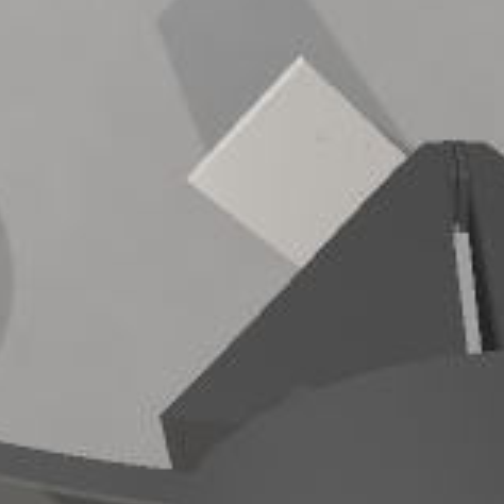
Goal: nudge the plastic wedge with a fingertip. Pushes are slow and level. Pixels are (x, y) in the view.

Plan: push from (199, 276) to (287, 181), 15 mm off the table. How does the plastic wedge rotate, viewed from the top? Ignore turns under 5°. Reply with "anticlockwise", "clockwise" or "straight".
straight
